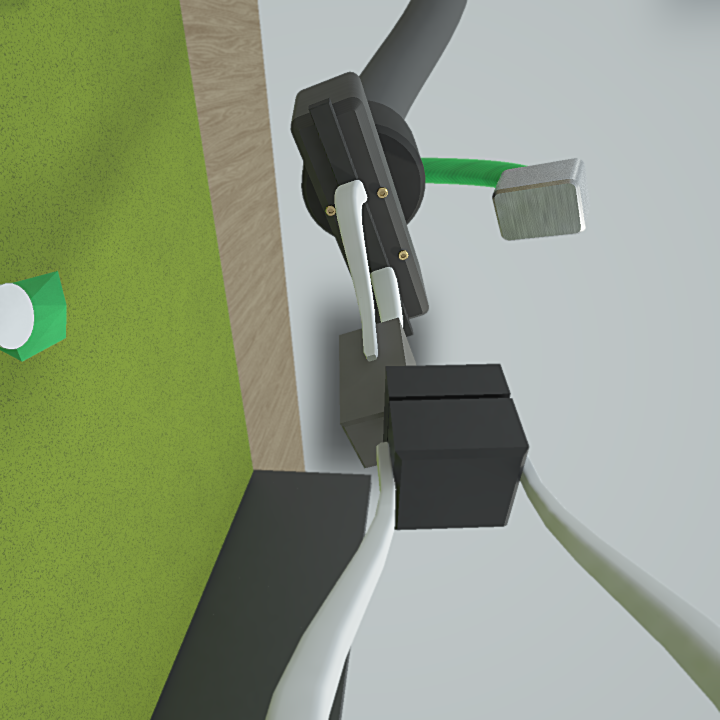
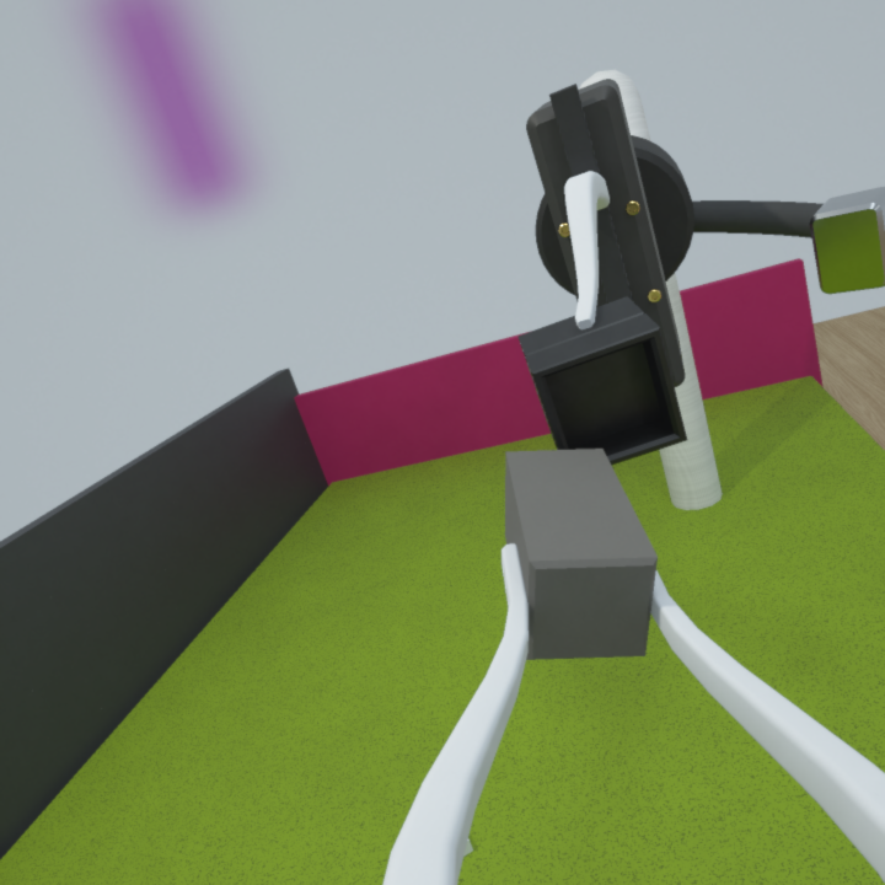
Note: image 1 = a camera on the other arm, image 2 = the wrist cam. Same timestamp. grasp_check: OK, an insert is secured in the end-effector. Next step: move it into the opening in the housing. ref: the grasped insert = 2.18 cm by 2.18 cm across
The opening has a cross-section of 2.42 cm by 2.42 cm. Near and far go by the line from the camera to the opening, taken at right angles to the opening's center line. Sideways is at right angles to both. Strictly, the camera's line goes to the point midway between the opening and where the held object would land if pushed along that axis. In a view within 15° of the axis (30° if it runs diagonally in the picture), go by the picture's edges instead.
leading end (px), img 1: [387, 440]
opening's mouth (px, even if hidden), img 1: [437, 404]
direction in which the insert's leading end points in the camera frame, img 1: [0.04, 0.64, -0.77]
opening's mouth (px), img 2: [611, 407]
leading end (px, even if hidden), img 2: [551, 490]
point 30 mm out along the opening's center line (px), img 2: [649, 468]
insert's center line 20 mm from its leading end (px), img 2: [566, 537]
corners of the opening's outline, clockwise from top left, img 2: [545, 378], [651, 341], [675, 435], [575, 468]
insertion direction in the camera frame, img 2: [-0.01, -0.43, 0.90]
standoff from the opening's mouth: 5 mm
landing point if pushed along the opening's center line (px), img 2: [548, 480]
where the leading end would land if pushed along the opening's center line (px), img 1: [388, 452]
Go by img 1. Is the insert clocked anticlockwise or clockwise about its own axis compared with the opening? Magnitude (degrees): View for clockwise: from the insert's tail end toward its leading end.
19 deg clockwise
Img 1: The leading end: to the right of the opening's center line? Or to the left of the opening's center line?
left
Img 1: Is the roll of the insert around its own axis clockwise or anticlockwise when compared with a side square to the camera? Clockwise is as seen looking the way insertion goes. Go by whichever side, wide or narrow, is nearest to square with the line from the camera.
clockwise
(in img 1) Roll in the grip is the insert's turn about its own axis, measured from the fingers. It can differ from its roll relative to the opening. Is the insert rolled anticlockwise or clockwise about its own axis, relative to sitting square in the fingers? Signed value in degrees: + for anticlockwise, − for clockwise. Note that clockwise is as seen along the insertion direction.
0
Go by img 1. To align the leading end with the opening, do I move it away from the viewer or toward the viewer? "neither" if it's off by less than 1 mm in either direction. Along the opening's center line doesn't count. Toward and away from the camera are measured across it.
toward
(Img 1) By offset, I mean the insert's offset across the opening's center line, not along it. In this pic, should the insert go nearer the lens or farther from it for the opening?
Nearer
